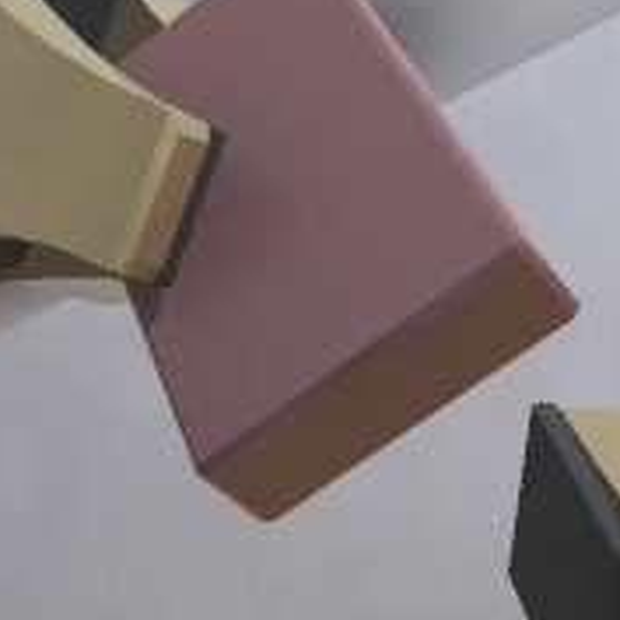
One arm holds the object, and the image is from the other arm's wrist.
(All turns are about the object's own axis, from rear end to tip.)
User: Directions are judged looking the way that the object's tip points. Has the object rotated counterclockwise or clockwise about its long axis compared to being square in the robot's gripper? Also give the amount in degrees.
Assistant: 22 deg counterclockwise

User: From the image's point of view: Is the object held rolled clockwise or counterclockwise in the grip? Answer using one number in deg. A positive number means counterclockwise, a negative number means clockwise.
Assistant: -22

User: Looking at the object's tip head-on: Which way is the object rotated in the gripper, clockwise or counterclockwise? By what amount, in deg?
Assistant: 22 deg clockwise
